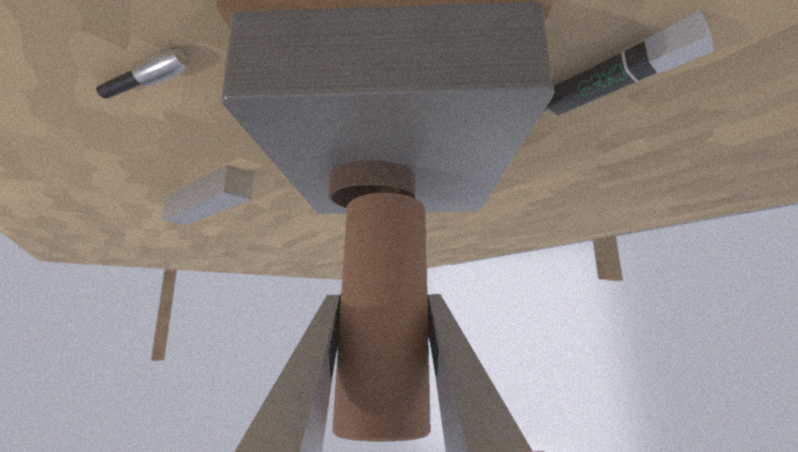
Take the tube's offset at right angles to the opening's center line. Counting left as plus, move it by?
6.9 mm
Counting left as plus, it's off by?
-6.9 mm
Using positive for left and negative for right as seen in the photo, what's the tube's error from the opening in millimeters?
-6.9 mm
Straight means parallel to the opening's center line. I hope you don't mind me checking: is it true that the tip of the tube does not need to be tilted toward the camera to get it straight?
No
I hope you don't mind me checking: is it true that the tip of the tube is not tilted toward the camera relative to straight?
Yes
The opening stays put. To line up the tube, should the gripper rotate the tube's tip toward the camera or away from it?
Rotate the tip 8° toward the camera.
